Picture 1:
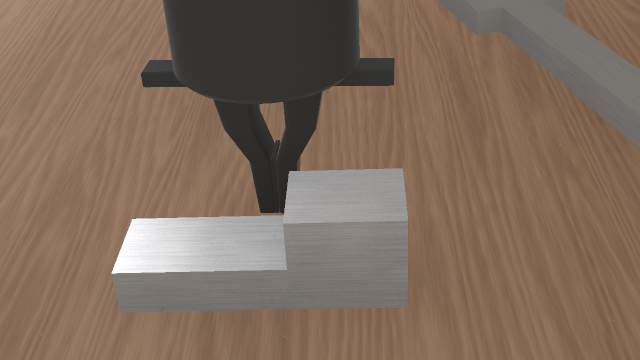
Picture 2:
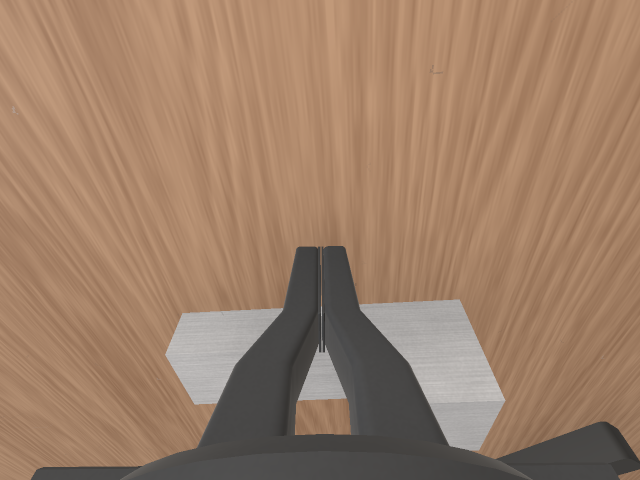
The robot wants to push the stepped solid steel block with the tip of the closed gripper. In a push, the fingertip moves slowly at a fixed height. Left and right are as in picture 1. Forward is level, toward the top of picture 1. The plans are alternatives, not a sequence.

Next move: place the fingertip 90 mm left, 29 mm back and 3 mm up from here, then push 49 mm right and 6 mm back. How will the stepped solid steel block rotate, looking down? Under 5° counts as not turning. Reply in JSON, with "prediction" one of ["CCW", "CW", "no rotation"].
{"prediction": "no rotation"}

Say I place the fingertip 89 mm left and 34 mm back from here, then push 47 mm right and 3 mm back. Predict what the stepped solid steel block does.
It slides along with almost no turn.

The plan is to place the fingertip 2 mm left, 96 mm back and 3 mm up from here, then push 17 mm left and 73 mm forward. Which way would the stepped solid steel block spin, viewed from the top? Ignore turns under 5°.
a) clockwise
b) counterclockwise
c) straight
a
